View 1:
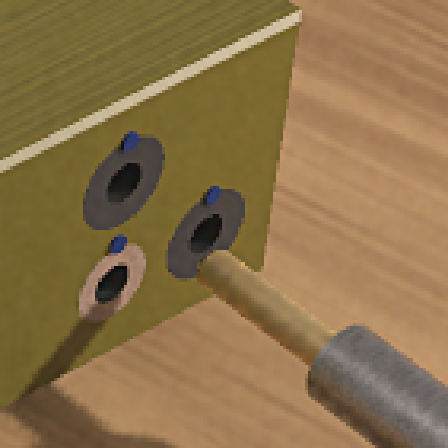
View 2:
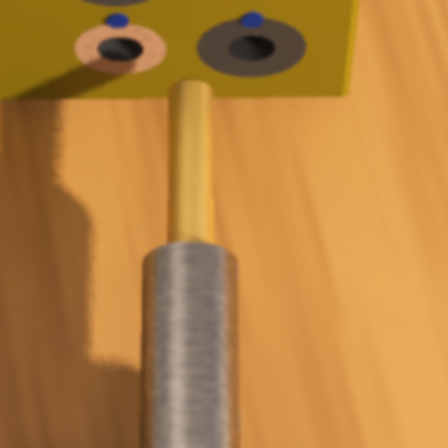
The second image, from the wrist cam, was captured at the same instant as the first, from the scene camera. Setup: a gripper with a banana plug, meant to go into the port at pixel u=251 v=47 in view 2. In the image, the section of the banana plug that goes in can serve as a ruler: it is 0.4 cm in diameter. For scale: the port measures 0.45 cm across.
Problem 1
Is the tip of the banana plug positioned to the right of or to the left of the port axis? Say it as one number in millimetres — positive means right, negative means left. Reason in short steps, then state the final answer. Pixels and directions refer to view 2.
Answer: Leading end at x=190, y=85, port at x=251, y=47
Gap along the axis ≈ 6.1 mm
Pushed straight in, it lands at x=190, y=29
Its miss has a component of 61.2 px left
Scale that way ≈ 10.71 px/mm
Offset = 61.2 / 10.71 = 5.7 mm
Answer: -5.7

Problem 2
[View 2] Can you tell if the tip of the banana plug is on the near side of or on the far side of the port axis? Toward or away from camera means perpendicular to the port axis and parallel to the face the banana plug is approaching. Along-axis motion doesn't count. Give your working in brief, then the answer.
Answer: View 2: leading end at x=190, y=85, port at x=251, y=47
View 1: leading end at x=208, y=263, port at x=205, y=234
Let g be the gap along the axis, d the offset away from view 2's camera, and s the offset to the right in view 2
s ≈ -5.7 mm
In view 2 it looks 3.3 mm out along the axis: 0.84 g + 0.54 d + 0.01 s = 3.3
In view 1 it looks 2.1 mm across the axis (down is positive): 0.67 d - 0.74 s = 2.1
Solving: g = 6.0 mm, d = -3.2 mm
Answer: near side
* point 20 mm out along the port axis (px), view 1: x=347, y=340
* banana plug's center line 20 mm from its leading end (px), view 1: x=353, y=373
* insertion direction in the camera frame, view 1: [-0.58, -0.59, 0.56]
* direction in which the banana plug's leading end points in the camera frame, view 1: [-0.58, -0.59, 0.56]
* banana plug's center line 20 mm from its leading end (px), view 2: x=190, y=284
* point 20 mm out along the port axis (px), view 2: x=255, y=237
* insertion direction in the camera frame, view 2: [0.00, -0.88, 0.48]
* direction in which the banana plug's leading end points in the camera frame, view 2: [0.00, -0.88, 0.48]
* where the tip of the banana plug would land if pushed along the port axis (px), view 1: x=165, y=231

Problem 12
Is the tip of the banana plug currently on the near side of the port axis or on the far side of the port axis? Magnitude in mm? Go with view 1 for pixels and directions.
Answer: near side, 6.2 mm
